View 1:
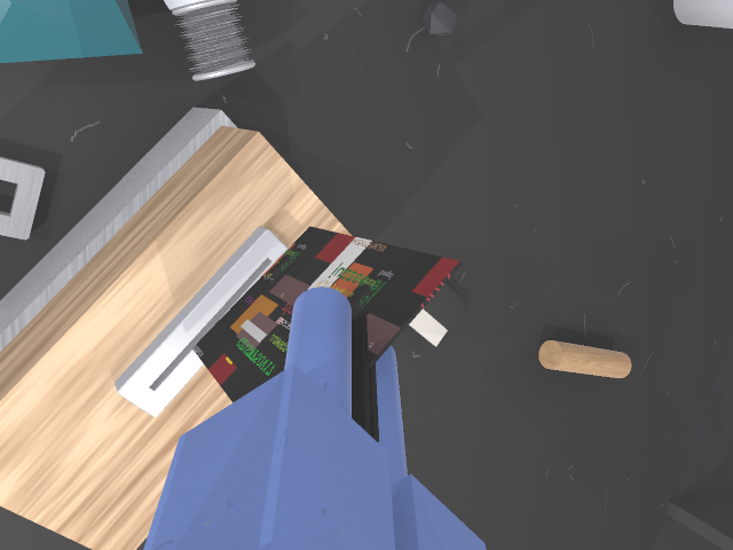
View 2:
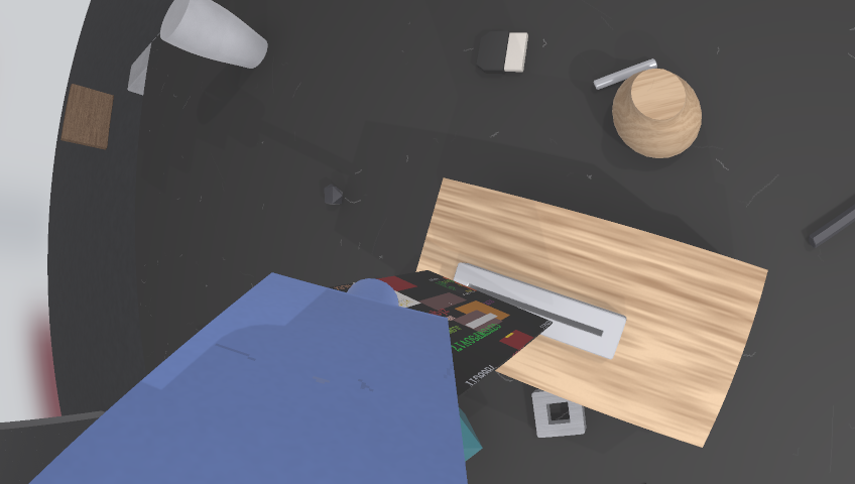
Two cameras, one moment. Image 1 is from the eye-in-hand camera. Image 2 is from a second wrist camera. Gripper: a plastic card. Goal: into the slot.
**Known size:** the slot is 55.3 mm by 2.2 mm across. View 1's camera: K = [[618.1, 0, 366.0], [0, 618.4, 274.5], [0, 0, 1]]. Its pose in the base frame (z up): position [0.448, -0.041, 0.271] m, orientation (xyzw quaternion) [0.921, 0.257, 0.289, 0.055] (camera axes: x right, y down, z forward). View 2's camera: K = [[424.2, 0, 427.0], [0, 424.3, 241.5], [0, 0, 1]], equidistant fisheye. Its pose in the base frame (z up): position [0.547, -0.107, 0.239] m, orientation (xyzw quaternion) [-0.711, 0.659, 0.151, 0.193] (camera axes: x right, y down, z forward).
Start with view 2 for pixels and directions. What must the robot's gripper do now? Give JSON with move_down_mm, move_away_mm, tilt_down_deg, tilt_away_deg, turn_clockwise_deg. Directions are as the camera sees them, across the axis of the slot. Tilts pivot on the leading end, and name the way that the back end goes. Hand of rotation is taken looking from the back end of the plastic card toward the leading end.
{"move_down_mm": 8.4, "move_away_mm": -15.1, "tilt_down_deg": -5, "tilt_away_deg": -5, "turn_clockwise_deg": -2}
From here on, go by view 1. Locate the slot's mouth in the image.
(212, 323)
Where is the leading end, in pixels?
(253, 286)
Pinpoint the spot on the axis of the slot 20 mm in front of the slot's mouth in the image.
(232, 344)
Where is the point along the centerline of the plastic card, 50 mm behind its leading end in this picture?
(309, 320)
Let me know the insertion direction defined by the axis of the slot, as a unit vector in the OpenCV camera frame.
[-0.50, -0.25, 0.83]
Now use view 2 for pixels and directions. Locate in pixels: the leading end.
(486, 295)
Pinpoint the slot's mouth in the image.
(532, 309)
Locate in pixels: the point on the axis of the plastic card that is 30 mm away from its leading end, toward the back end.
(448, 309)
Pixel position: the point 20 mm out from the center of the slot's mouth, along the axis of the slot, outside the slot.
(517, 313)
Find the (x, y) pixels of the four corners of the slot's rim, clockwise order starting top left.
(468, 283), (602, 330), (600, 336), (467, 288)
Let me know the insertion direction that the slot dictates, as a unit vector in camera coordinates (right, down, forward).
[0.47, 0.08, 0.88]
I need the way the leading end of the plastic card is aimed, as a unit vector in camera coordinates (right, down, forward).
[0.52, -0.04, 0.85]
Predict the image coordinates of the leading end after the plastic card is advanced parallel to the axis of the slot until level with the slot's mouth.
(490, 295)
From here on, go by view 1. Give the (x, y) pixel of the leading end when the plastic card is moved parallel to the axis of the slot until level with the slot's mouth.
(248, 282)
